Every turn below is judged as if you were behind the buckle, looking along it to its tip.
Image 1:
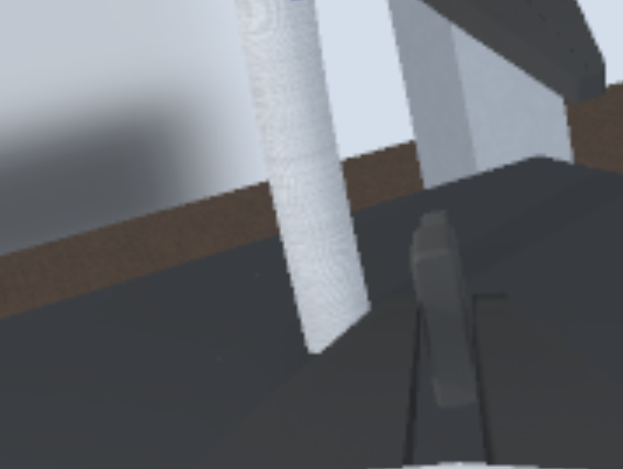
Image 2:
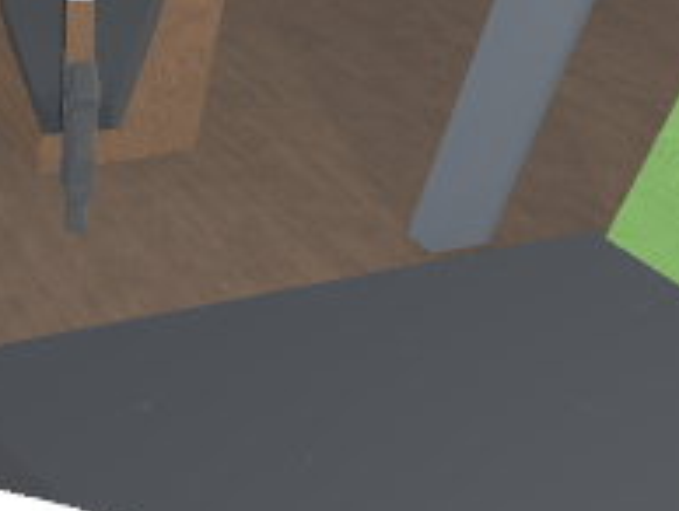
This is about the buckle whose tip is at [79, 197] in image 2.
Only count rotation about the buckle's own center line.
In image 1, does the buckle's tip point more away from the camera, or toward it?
away

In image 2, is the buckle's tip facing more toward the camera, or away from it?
toward

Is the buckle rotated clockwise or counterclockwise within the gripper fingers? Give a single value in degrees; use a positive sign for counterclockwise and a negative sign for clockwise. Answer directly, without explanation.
9
